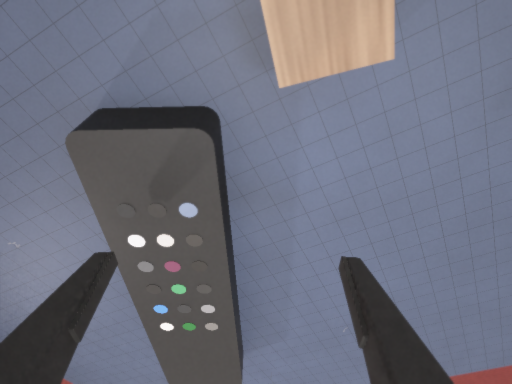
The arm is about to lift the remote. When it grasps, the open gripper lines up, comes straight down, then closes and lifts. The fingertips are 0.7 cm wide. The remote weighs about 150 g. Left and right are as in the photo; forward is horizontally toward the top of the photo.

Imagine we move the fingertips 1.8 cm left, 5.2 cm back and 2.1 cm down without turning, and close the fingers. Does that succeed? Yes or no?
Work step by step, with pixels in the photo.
Open fingertips: (124, 295) and (282, 298)
Their height above the table: 1.2 cm
Way in: clear.
The fingers overlap it by 0.8 cm from their tips.
Width at the pads: 4.9 cm
Once gripped, the pads press on it head-on.
Weight: about 150 g
Center of mass: (186, 287), 0.5 cm horizontally from the middle of where it's gripped
The pads can hold that.
Answer: Yes
